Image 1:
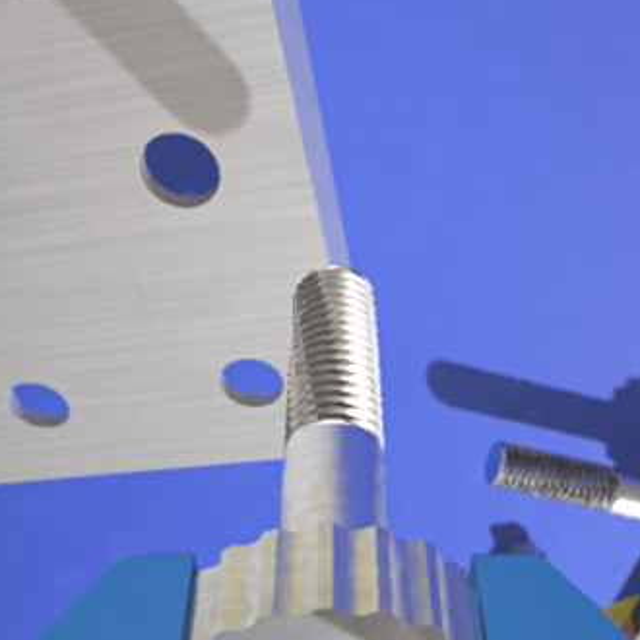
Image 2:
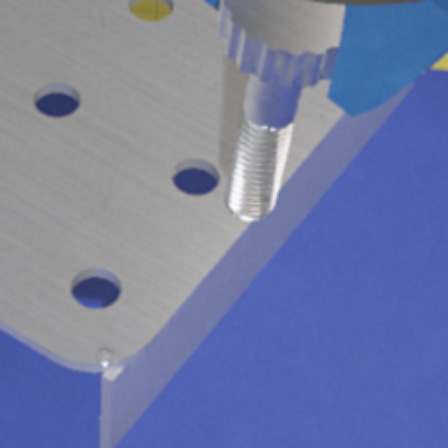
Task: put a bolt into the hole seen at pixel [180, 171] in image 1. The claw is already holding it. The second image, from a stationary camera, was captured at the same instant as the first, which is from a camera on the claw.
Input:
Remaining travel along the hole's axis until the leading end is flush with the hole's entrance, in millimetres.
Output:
18.3 mm
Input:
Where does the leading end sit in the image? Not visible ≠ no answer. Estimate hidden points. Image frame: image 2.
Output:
(248, 202)
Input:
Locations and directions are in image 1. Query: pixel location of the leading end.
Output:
(333, 297)
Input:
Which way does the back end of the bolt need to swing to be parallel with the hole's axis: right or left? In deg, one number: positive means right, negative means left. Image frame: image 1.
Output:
-2.6
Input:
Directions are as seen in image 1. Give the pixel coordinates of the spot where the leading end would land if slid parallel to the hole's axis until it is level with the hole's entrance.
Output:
(339, 228)
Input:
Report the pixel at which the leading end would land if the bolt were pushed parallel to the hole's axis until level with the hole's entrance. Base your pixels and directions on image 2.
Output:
(240, 251)
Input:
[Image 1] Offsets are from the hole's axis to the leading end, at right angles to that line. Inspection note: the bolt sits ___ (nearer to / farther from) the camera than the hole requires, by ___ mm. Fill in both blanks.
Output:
Farther from, 2.8 mm
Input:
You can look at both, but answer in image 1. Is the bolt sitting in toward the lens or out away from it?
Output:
out
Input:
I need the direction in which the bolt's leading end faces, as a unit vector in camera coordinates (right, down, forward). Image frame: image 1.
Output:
[0.00, -0.73, 0.69]
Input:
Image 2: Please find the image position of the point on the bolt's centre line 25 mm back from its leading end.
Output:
(265, 128)
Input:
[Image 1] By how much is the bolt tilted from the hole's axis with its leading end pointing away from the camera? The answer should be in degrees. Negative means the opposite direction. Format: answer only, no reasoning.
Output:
1.0
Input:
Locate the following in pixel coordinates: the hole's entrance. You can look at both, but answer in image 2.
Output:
(195, 176)
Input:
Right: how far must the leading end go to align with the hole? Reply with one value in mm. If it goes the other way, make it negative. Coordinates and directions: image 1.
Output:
-25.8
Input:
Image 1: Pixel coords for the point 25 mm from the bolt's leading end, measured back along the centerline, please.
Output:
(333, 418)
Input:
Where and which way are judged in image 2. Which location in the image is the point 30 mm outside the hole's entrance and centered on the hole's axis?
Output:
(204, 89)
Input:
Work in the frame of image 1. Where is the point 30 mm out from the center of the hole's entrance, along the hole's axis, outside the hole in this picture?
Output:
(138, 288)
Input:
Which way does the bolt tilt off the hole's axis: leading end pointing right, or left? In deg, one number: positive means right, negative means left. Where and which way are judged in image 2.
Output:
-2.4
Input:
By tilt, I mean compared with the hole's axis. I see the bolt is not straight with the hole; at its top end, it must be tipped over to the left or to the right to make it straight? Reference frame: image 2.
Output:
It must be tipped to the left.
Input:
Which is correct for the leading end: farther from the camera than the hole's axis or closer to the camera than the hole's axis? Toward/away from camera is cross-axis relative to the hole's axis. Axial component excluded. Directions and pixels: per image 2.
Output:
closer
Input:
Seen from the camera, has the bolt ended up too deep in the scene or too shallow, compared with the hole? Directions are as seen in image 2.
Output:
Too shallow
